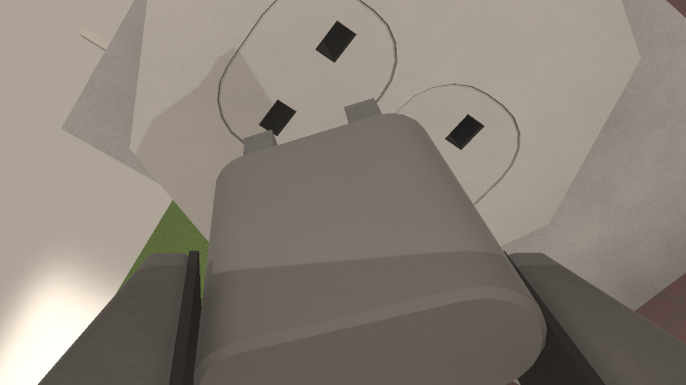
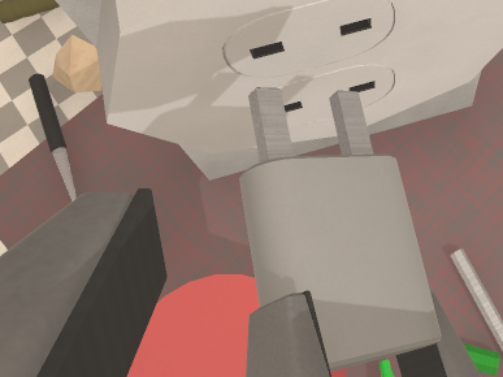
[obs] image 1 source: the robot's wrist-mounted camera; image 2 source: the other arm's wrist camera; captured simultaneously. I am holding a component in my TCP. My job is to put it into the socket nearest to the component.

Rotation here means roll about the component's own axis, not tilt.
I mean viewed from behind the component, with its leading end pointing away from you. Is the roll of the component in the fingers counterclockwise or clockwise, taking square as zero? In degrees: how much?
20° counterclockwise
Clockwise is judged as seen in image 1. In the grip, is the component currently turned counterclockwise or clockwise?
counterclockwise
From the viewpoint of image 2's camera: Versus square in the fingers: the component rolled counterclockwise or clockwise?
counterclockwise
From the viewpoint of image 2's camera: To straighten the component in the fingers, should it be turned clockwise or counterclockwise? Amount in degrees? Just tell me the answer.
20° clockwise
